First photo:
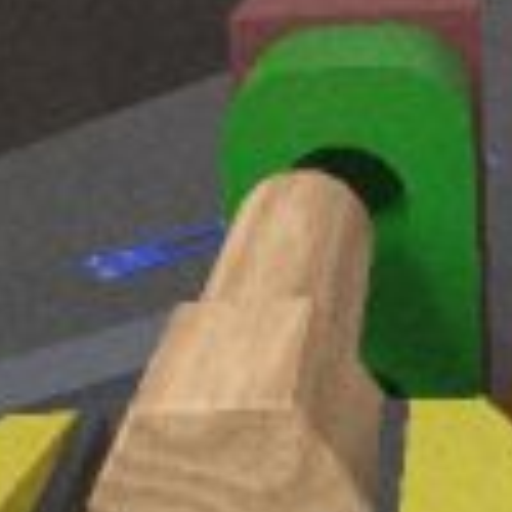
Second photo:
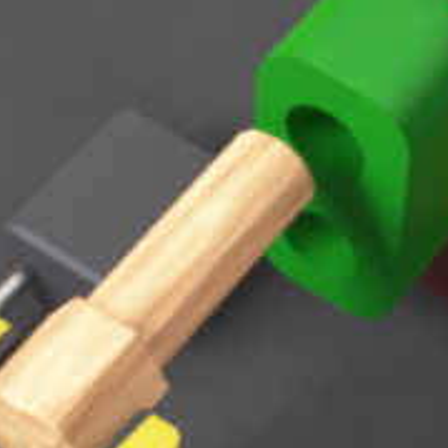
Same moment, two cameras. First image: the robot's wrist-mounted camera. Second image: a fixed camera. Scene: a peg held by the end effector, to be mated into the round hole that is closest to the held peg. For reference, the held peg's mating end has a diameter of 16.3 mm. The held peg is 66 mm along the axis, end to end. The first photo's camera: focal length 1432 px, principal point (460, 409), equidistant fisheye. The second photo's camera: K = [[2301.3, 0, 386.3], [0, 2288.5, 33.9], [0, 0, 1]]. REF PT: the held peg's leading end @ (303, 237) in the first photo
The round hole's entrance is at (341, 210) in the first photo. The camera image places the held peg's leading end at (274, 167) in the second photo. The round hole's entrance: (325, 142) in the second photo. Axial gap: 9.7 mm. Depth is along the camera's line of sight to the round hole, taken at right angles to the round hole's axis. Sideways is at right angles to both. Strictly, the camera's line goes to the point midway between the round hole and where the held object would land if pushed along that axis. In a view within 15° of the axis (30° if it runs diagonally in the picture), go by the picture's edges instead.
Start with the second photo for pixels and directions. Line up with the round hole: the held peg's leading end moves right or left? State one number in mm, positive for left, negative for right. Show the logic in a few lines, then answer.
Tip at (274, 167), round hole at (325, 142)
Gap along the axis ≈ 9.7 mm
Pushed straight in, it lands at (306, 131)
Its miss has a component of 20.9 px left
Scale that way ≈ 5.81 px/mm
Offset = 20.9 / 5.81 = 3.6 mm
So: -3.6

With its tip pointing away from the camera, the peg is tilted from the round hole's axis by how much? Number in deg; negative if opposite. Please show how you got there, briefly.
Tip at (274, 167)
50 mm back along its center line: (91, 371)
If it were straight, that would be at (91, 371)
The difference has a component of 0.0 px away from the camera
At about 2.62 px/mm, that's 0.0 / 2.62 = 0.0 mm
Its tail end leans asin(0.0 / 50) = 0° that way
So: 0
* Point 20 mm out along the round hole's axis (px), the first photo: (329, 266)
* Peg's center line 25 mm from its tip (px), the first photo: (280, 319)
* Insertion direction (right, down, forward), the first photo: [-0.01, -0.44, 0.90]
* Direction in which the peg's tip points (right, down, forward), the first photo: [-0.01, -0.44, 0.90]
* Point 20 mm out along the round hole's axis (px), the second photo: (257, 218)
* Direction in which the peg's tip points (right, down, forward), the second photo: [0.55, -0.61, 0.57]
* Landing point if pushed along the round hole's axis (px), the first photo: (310, 211)

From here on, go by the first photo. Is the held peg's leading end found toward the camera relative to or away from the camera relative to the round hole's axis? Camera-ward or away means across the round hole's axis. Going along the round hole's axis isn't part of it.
Away

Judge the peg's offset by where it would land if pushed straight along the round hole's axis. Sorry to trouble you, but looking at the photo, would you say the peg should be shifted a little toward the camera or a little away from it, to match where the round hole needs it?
toward
